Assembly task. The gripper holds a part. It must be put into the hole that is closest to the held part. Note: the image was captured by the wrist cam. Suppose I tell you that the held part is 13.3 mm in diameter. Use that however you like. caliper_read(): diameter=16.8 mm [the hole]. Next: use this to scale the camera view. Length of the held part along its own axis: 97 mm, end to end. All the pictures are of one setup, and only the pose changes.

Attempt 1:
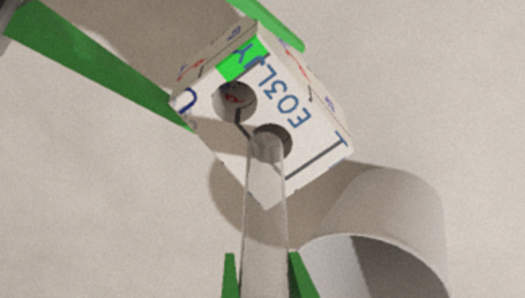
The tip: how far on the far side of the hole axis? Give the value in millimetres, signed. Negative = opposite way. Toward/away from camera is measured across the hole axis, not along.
0

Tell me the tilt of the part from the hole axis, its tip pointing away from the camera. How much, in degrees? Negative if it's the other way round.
0
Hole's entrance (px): [270, 143]
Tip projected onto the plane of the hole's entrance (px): [265, 144]

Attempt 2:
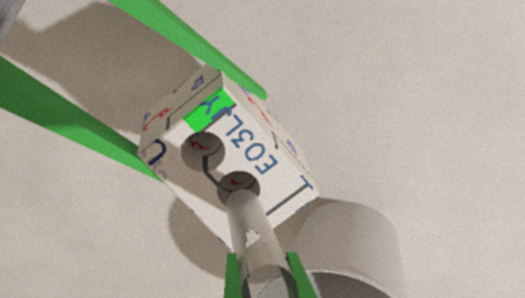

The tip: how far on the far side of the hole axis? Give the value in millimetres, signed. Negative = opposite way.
5

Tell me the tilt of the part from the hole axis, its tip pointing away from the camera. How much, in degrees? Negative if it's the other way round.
16
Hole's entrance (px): [238, 190]
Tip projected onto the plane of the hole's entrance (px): [242, 201]

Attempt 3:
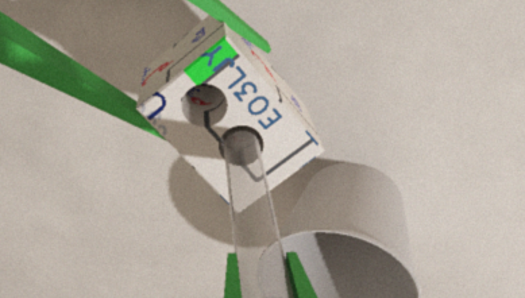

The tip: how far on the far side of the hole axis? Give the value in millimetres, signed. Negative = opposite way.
0

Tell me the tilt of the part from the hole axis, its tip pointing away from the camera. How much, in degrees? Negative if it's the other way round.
0
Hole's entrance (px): [241, 145]
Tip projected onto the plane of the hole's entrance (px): [241, 145]
